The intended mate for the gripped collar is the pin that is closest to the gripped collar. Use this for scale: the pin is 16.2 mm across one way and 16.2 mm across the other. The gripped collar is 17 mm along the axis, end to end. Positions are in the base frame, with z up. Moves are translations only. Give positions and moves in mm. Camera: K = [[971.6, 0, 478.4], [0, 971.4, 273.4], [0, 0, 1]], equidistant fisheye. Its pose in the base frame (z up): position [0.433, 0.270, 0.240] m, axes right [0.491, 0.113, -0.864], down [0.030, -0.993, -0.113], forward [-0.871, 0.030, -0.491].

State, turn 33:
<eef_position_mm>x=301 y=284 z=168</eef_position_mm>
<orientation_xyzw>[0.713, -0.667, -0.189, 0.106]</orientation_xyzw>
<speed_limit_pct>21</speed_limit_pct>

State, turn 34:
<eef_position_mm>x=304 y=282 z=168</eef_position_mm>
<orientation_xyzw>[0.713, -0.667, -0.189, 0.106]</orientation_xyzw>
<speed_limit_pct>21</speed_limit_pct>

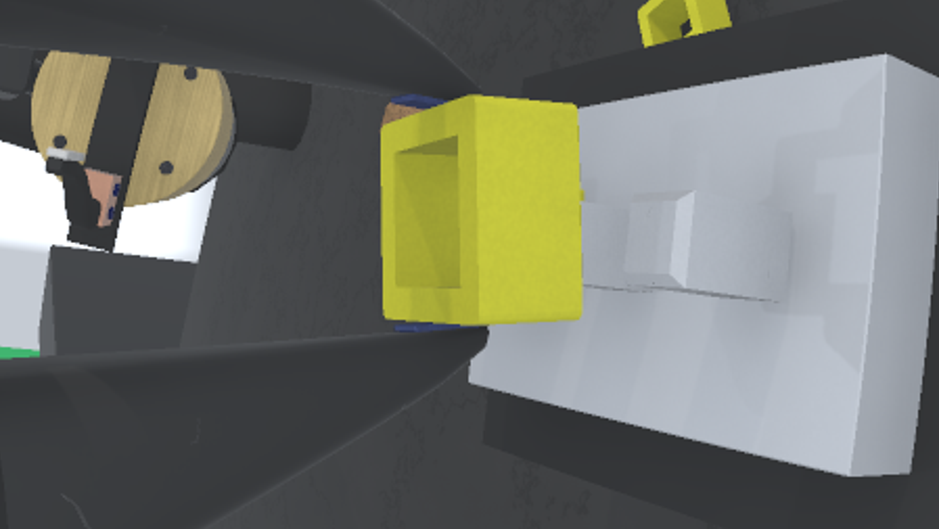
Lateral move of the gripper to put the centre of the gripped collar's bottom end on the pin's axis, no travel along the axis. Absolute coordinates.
x=304 y=282 z=168
